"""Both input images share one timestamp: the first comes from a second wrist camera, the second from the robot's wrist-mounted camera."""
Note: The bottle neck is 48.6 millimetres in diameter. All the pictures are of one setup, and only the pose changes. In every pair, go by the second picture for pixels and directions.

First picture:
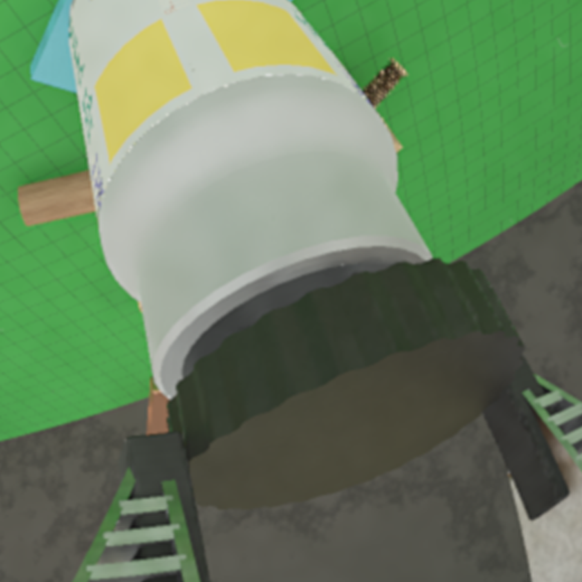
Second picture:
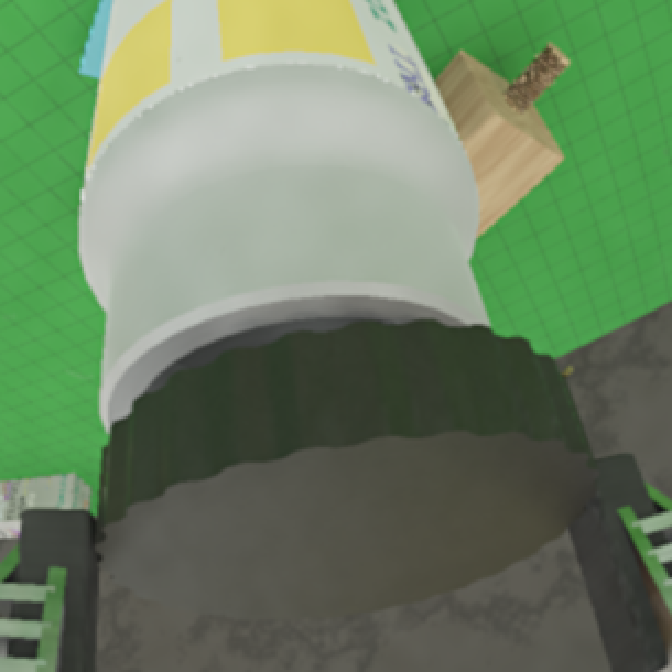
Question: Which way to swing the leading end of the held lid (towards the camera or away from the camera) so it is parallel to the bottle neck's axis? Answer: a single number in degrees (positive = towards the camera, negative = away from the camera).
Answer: 0
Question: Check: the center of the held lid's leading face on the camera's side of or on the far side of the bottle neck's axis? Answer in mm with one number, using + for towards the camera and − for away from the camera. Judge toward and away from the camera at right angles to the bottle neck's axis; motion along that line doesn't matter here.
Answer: 0.2

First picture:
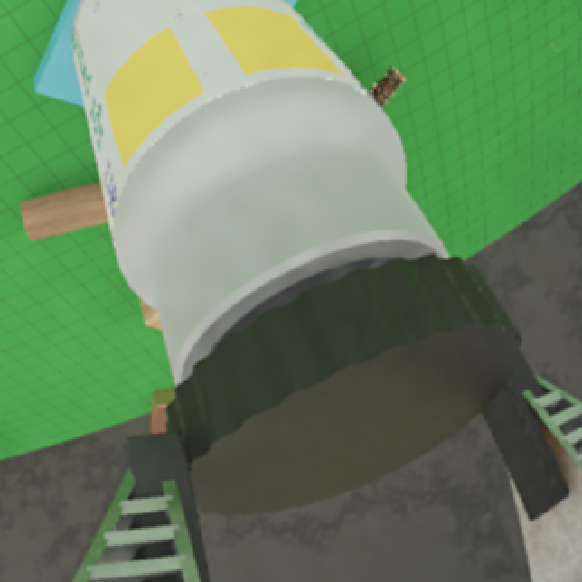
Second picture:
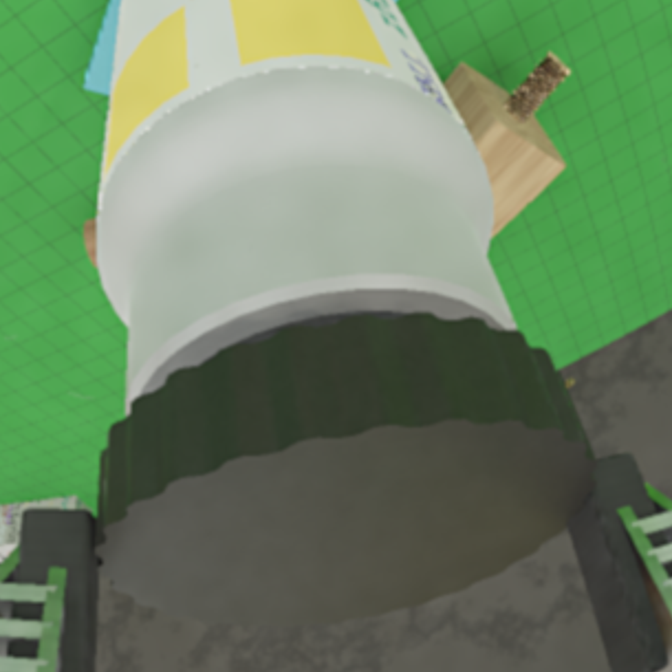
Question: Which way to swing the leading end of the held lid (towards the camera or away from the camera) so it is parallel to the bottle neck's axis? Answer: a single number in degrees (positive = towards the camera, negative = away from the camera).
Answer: 0
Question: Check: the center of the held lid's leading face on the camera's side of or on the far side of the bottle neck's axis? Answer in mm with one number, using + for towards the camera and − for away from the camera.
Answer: 0.0

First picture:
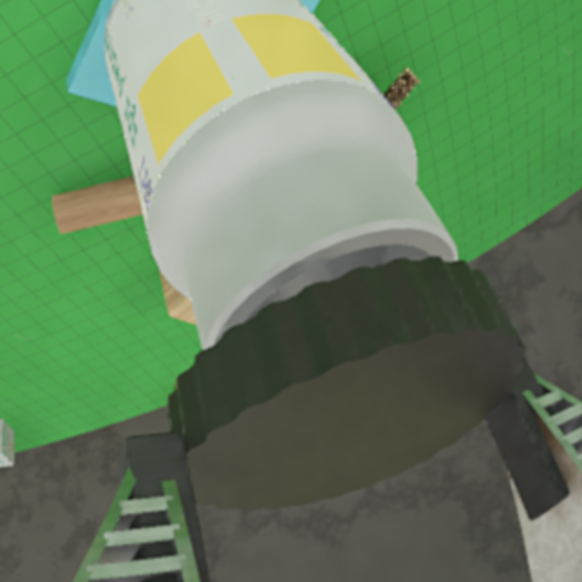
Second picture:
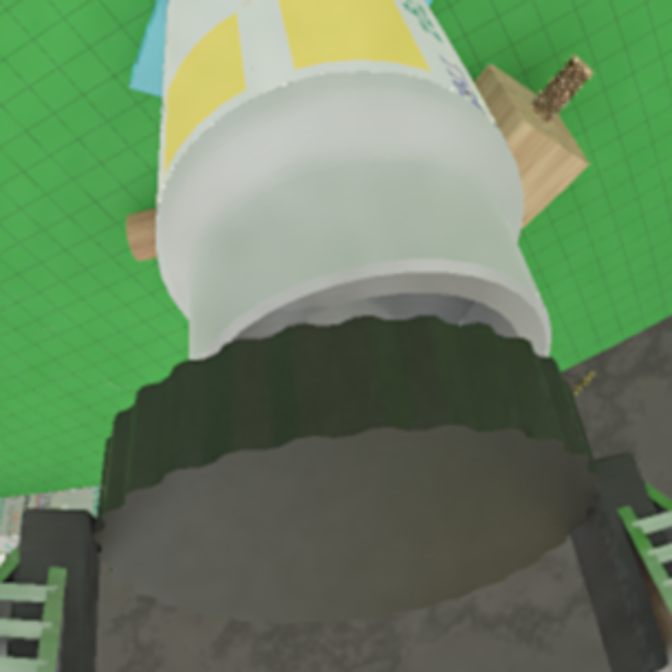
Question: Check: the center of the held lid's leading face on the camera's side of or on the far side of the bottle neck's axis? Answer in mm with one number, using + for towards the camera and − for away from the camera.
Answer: 6.2

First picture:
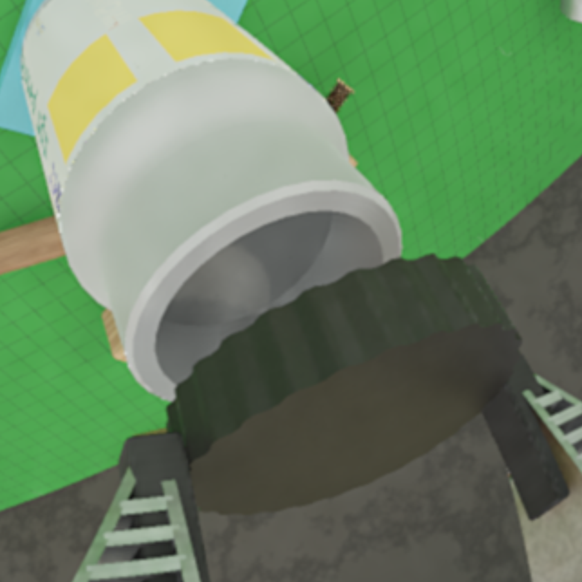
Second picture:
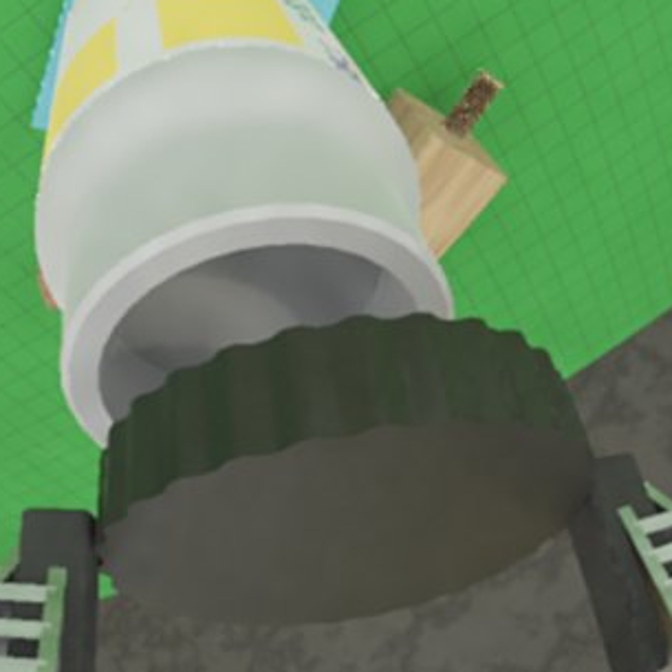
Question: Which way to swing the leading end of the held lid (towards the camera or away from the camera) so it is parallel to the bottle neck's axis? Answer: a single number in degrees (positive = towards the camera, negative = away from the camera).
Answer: -6
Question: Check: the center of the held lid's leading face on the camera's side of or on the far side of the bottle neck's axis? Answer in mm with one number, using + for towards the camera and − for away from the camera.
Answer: -5.7

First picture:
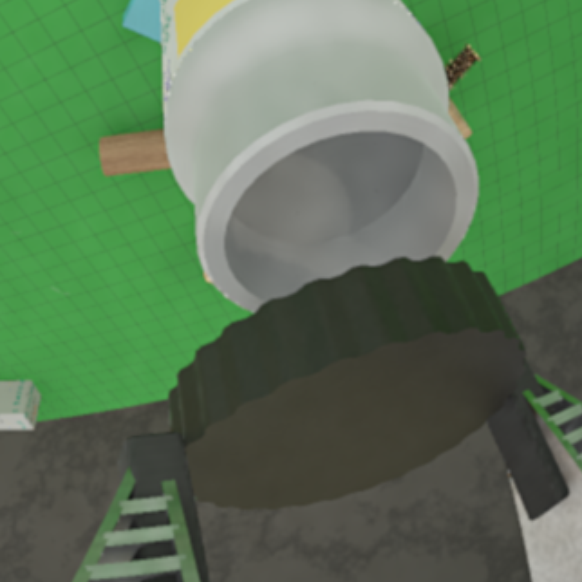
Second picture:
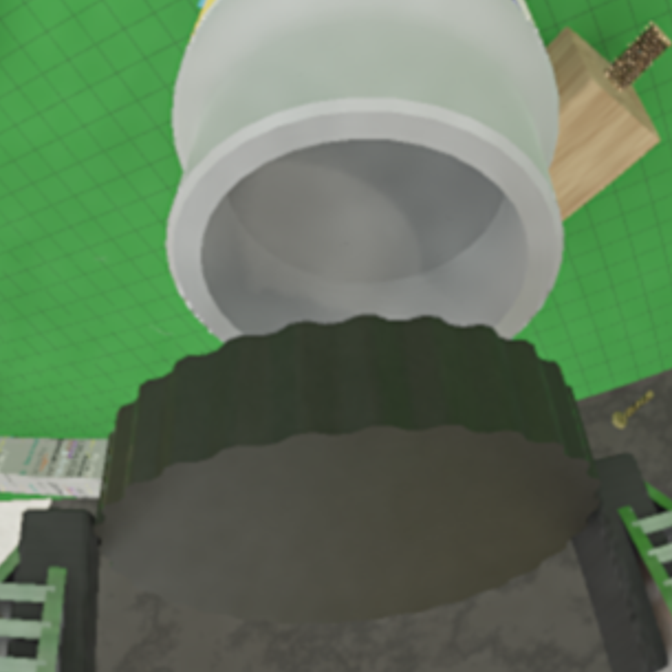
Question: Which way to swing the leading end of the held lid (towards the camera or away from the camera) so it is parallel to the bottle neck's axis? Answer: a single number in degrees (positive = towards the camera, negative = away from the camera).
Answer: -1
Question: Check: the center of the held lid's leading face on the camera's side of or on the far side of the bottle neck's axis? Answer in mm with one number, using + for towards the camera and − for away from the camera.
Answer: -12.2
